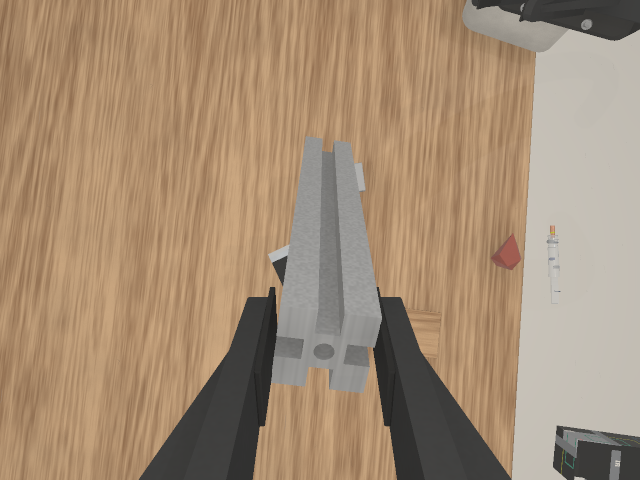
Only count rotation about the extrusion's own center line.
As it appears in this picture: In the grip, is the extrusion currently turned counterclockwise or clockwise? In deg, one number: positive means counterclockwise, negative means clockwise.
-8
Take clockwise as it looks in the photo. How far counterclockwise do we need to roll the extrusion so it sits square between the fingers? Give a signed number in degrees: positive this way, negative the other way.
8
